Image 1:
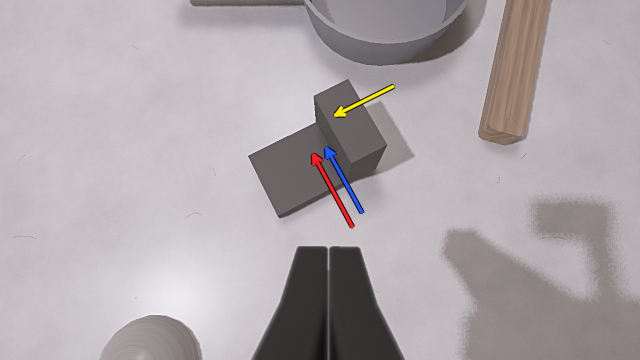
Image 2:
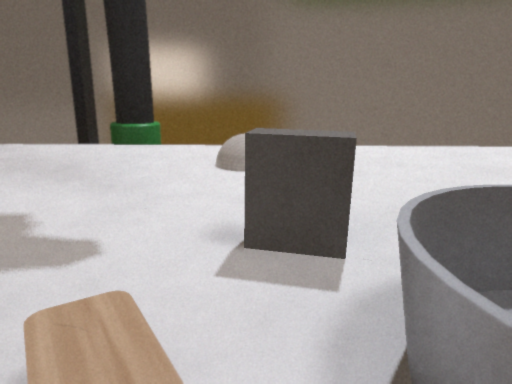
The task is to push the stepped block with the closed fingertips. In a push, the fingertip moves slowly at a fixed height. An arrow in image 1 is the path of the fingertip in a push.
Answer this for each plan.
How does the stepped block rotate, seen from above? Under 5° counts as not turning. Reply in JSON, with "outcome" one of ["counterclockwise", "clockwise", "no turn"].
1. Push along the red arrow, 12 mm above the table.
{"outcome": "clockwise"}
